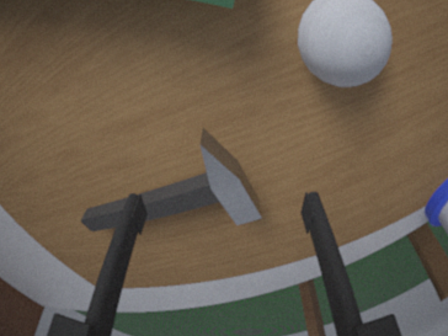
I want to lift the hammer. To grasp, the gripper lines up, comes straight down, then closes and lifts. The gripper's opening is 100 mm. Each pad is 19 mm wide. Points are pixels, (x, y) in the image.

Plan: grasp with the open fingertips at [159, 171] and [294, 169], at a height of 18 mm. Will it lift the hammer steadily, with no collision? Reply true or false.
true
